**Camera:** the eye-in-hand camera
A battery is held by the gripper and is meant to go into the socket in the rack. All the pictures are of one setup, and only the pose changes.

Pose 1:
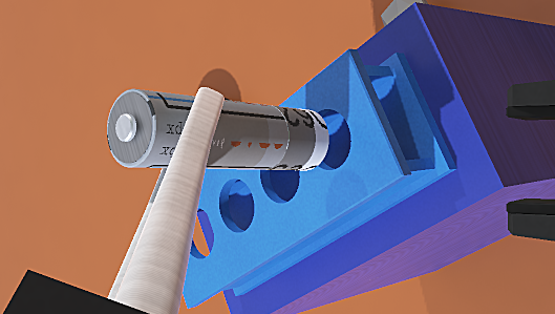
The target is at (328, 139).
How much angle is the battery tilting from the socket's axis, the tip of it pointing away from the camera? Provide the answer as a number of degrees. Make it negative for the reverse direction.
5
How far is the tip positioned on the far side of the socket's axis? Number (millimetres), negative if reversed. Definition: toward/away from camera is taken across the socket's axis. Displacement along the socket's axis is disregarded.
-0.1
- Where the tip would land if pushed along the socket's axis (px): (328, 138)

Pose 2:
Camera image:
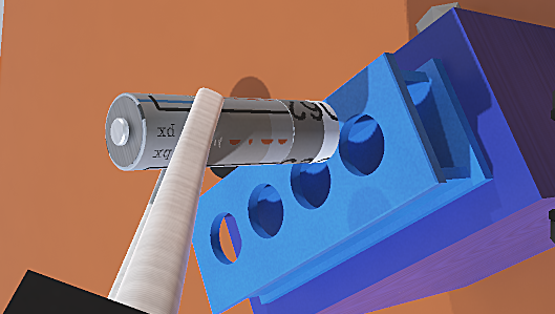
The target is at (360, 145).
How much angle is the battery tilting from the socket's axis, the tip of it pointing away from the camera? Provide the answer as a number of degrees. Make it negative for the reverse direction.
0
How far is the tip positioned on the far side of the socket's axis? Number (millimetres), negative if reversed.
4.2
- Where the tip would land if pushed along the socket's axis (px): (347, 131)

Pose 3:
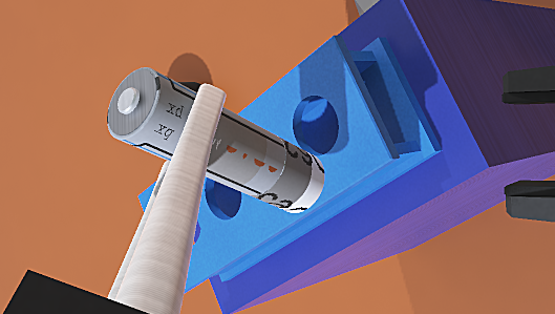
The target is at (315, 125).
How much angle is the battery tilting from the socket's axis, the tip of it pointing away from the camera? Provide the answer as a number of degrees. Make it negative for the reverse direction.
4
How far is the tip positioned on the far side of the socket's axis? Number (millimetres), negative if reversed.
-2.0
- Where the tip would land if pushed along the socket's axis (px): (329, 178)

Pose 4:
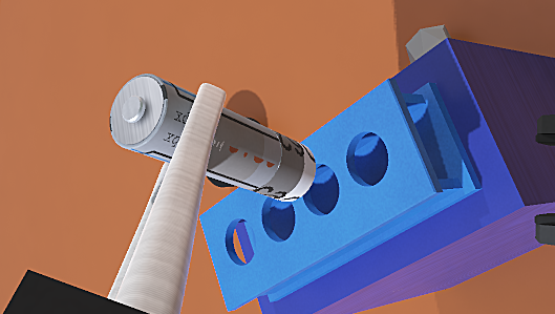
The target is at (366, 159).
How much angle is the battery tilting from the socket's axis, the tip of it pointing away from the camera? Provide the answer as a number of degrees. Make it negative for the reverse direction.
11
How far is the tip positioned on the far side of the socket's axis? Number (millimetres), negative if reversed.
-2.6
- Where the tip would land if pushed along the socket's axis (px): (374, 168)

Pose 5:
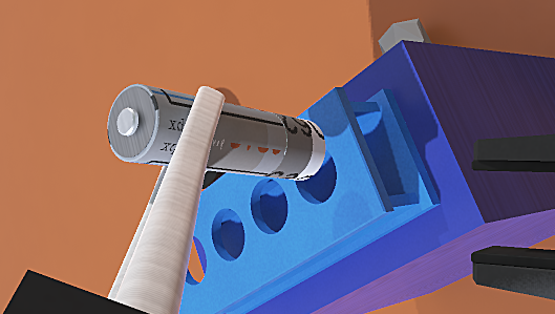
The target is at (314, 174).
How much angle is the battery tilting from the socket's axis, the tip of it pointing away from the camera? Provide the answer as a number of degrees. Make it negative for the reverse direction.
7
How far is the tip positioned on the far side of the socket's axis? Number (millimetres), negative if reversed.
-5.7
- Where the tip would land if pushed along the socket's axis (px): (329, 148)

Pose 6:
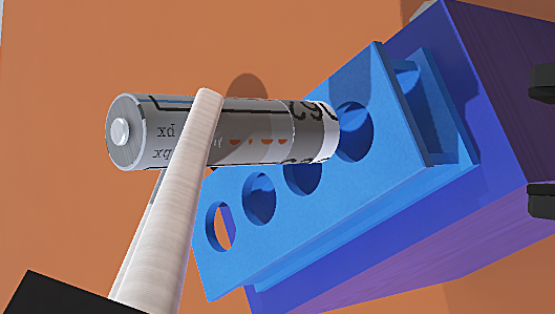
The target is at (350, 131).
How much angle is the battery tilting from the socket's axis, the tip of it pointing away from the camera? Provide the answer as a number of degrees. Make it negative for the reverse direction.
0
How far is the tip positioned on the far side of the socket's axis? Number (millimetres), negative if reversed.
0.0
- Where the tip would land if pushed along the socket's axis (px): (350, 131)

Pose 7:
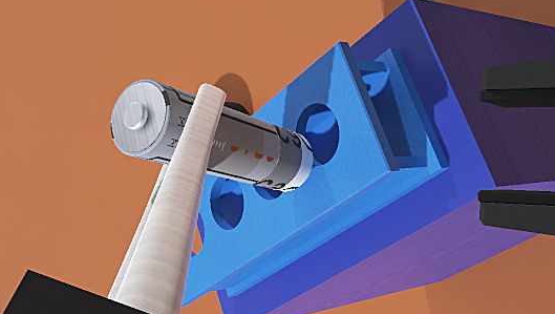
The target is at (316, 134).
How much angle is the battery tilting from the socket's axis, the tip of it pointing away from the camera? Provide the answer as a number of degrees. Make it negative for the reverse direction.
15
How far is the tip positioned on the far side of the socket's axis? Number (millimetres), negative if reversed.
5.8
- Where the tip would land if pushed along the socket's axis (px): (300, 161)

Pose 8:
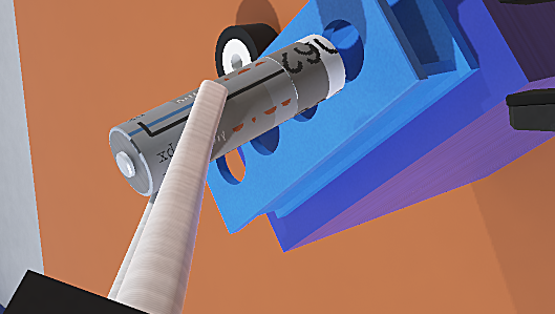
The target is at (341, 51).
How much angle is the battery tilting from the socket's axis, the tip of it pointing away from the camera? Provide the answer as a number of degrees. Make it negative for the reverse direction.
-5
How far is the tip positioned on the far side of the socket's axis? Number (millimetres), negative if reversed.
-2.4
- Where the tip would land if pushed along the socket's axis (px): (349, 59)
